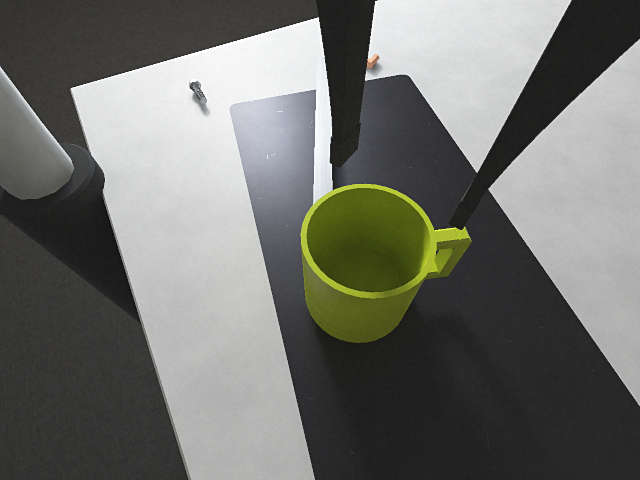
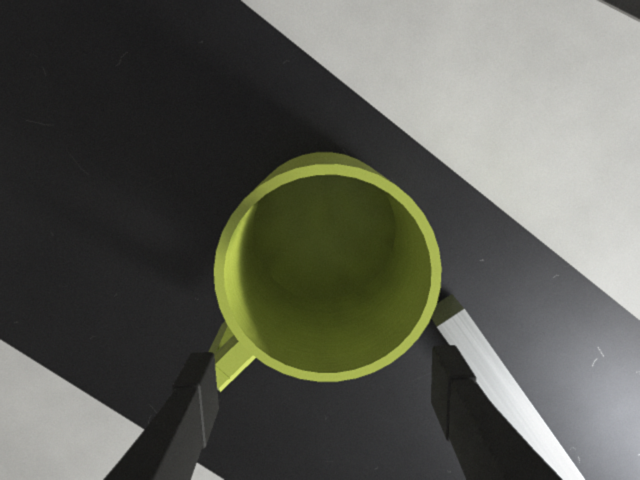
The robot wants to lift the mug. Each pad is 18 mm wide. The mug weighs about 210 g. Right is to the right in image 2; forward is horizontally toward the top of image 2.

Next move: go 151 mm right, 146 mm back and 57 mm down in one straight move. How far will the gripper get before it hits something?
All the way
